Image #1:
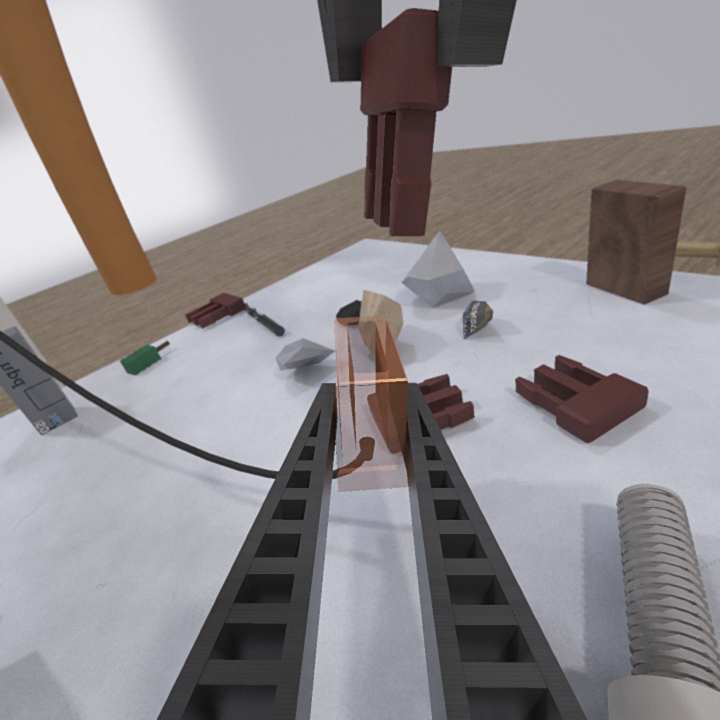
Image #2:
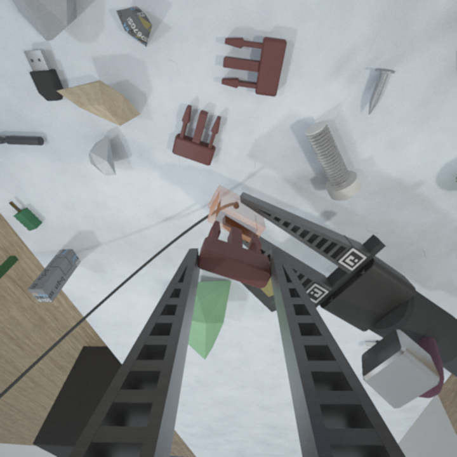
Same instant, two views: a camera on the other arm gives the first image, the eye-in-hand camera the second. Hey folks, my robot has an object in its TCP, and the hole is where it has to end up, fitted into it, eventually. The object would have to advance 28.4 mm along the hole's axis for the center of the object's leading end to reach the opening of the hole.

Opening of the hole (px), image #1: [365, 344]
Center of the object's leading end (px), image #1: [391, 225]
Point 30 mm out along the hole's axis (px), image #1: [364, 225]
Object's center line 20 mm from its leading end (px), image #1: [397, 131]
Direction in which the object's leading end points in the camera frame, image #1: [-0.03, 0.89, 0.45]
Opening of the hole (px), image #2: [236, 225]
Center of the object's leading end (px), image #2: [234, 233]
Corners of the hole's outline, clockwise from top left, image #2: [220, 210], [258, 229], [252, 239], [214, 220]
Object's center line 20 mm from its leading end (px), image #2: [234, 250]
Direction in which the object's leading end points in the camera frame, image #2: [0.02, -0.41, 0.91]
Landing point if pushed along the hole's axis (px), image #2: [234, 212]
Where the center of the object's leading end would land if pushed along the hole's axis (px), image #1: [389, 333]

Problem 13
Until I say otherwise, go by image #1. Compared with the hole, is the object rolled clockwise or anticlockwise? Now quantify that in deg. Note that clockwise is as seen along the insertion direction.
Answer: 9 deg anticlockwise

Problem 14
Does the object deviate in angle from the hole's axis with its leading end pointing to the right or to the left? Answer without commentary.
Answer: Left

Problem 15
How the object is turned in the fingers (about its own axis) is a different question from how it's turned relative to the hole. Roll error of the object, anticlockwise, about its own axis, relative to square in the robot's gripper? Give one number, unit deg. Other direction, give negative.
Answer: -21

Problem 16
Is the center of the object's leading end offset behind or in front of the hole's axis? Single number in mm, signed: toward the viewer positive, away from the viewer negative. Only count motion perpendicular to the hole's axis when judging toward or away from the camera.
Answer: -6.7

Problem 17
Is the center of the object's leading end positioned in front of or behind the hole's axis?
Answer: Behind

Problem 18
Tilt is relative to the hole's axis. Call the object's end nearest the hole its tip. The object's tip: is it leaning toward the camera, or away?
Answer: toward

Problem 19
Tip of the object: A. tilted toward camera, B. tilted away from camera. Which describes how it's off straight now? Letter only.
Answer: A
